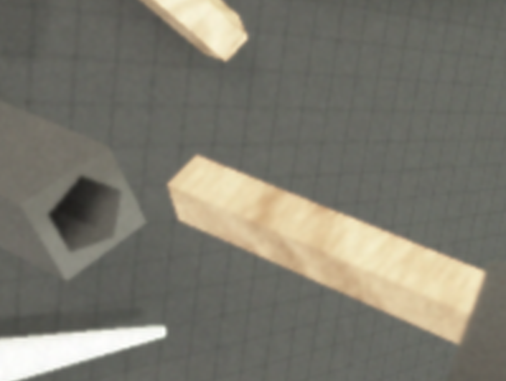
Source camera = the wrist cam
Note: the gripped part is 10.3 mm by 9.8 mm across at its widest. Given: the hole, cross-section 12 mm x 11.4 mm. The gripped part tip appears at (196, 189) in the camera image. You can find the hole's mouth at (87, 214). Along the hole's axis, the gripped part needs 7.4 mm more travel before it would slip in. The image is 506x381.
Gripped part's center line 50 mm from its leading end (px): (454, 298)
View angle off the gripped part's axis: 44°
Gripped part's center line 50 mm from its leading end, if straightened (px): (454, 298)
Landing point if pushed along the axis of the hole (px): (163, 175)
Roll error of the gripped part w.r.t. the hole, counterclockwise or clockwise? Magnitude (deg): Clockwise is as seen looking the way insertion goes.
Clockwise, 6°
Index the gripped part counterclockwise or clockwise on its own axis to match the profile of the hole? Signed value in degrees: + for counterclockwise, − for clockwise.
6
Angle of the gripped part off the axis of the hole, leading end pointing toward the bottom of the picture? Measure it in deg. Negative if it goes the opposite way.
0
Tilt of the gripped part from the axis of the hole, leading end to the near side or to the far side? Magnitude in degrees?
0°
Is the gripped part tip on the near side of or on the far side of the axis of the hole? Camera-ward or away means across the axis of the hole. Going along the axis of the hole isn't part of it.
Far side
